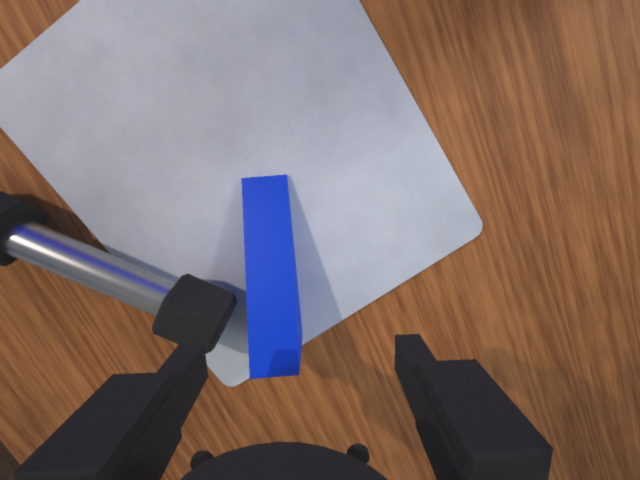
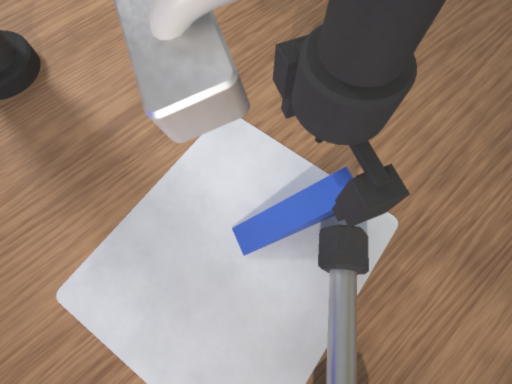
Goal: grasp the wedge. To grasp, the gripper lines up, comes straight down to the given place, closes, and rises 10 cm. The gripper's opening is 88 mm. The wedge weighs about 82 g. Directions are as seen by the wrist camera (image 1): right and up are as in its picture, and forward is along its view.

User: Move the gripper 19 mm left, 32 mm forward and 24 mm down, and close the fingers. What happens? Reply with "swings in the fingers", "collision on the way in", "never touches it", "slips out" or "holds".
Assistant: never touches it
